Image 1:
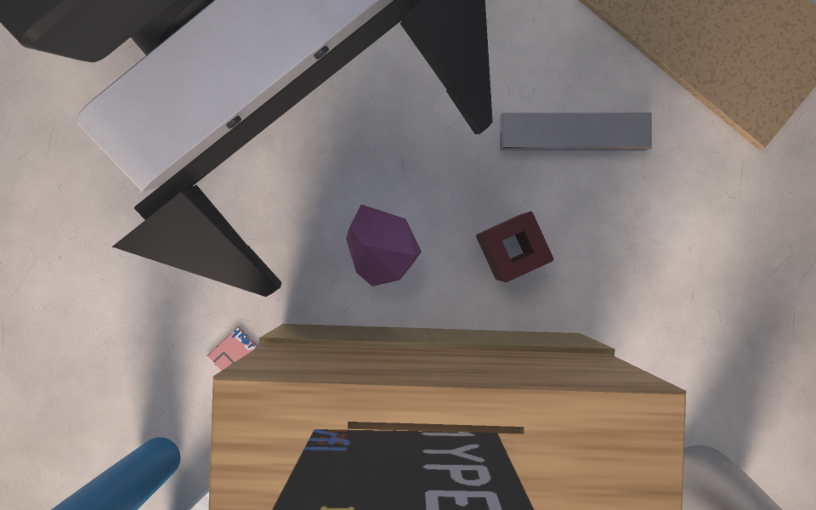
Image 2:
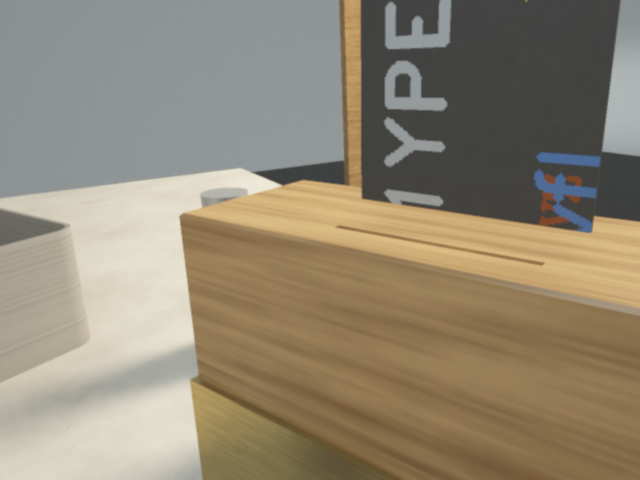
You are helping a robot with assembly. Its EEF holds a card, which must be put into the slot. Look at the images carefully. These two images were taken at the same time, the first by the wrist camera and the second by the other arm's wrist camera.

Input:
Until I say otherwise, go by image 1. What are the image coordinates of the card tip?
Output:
(405, 432)
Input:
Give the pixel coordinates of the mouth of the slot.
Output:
(435, 427)
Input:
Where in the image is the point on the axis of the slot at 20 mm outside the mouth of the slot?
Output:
(441, 453)
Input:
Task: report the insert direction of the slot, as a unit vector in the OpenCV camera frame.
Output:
[-0.01, 0.00, 1.00]
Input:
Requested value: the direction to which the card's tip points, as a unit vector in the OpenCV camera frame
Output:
[0.00, -0.01, 1.00]
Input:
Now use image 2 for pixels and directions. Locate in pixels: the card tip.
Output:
(462, 213)
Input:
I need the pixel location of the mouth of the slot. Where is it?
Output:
(426, 242)
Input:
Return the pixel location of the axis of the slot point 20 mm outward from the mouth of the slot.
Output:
(428, 160)
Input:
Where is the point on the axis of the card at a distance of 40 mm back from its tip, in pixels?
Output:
(471, 22)
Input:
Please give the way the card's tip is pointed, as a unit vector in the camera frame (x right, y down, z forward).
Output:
[0.03, 0.95, 0.30]
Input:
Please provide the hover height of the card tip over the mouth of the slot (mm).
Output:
9 mm
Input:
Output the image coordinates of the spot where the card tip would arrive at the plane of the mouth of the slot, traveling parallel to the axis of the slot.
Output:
(460, 251)
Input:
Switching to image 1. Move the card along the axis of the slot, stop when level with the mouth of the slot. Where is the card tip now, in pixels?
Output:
(405, 421)
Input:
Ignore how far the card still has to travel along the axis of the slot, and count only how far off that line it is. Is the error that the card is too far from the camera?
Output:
No
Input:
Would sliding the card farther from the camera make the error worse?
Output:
No
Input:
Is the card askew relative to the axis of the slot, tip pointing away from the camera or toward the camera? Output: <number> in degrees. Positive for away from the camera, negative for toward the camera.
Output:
-1
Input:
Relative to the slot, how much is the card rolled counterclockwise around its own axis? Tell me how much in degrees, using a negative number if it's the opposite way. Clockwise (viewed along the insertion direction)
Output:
1
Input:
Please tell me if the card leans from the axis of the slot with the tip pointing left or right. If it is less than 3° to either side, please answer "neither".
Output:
neither
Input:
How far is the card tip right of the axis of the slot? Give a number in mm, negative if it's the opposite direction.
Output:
-9
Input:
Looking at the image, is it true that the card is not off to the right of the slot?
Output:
Yes
